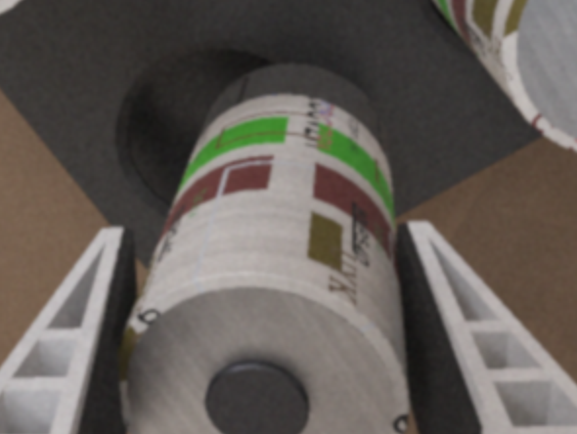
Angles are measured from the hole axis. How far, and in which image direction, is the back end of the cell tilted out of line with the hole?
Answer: 8° to the left

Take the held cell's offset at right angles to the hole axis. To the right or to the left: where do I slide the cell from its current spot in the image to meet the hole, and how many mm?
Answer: To the left, 13 mm
